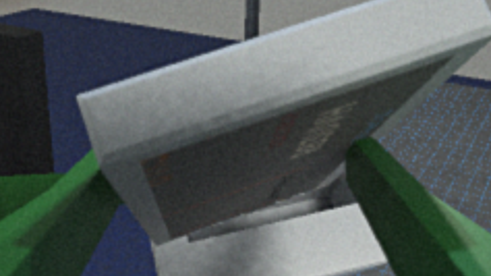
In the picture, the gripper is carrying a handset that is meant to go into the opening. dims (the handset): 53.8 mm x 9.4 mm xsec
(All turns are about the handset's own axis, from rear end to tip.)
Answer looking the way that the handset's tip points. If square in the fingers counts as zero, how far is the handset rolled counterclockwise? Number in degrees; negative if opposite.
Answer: 21

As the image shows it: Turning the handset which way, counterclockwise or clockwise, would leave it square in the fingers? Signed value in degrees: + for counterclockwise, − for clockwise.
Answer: -21

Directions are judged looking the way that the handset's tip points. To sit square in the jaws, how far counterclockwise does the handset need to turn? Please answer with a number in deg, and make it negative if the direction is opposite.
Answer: -21
